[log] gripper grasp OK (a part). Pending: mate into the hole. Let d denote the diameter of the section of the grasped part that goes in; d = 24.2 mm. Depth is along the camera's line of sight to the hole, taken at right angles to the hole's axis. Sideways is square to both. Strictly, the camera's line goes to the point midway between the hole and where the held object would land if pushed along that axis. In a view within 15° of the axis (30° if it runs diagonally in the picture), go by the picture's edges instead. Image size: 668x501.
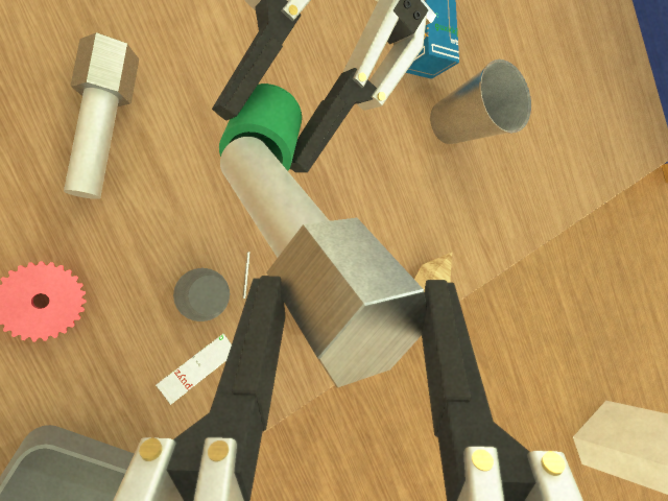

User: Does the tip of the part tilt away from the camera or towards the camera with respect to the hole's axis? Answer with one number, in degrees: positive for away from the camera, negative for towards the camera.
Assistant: 20
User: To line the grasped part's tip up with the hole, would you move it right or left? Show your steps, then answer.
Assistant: Tip at (245, 160), hole at (255, 155)
Gap along the axis ≈ 7.3 mm
Pushed straight in, it lands at (248, 151)
Its miss has a component of 7.8 px left
Scale that way ≈ 2.13 px/mm
Offset = 7.8 / 2.13 = 3.7 mm
Answer: Right
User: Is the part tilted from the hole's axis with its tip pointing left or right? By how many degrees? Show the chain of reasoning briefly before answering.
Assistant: Tip at (245, 160)
50 mm back along its center line: (287, 218)
If it were straight, that would be at (217, 236)
The difference has a component of 59.6 px right
At about 2.55 px/mm, that's 59.6 / 2.55 = 23.4 mm
Its rear end leans asin(23.4 / 50) = 28° that way, so its tip points left
Answer: 28° left
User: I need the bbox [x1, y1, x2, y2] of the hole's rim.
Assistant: [227, 131, 282, 177]
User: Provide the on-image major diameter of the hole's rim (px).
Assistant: 57
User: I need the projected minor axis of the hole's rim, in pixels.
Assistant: 43
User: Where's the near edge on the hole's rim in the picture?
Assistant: (263, 134)
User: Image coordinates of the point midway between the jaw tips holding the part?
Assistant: (352, 298)
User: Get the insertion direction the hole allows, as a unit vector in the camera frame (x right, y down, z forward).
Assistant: [0.08, -0.74, 0.67]
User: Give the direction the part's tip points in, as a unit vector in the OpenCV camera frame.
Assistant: [-0.48, -0.59, 0.65]
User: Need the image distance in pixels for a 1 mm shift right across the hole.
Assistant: 2.1
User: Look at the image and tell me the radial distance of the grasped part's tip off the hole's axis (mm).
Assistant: 3.8
